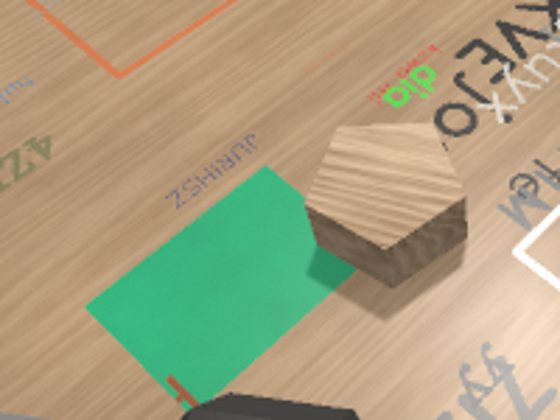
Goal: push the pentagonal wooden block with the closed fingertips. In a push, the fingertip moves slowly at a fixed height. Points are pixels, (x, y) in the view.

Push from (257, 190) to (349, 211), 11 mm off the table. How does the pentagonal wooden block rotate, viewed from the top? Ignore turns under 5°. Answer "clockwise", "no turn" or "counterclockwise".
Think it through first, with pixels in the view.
In the view, it goes mostly right.
The center of mass is at (389, 200).
The push's line passes below the center of mass.
Pushing right, below the center of mass, turns it counterclockwise.
Answer: counterclockwise
